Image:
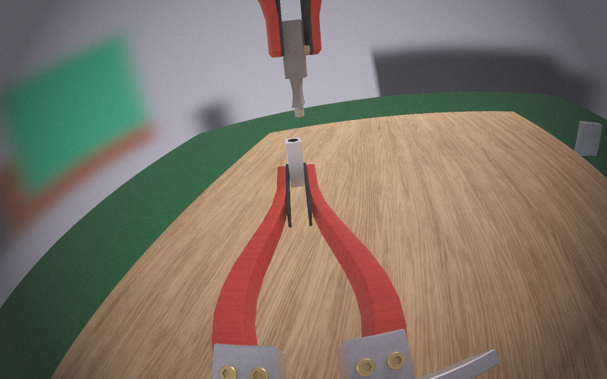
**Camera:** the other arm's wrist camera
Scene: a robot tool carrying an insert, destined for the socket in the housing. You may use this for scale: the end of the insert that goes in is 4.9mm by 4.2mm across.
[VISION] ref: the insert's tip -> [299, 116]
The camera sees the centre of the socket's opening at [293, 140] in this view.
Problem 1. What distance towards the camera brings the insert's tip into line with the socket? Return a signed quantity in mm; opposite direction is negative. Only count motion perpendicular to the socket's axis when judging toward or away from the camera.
2
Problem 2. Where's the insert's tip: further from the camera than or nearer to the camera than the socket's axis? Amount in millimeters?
2 mm further
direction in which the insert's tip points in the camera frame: [0.07, 0.86, 0.50]
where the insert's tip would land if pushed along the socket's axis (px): [301, 138]
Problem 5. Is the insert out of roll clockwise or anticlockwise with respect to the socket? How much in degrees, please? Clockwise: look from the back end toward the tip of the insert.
Can't tell exactly from this view: probably between 37.0° clockwise and 9.0° anticlockwise. I'd look again from closer, or from another side.
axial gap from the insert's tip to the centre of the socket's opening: 11 mm
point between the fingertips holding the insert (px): [295, 55]
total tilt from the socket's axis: 0.0°
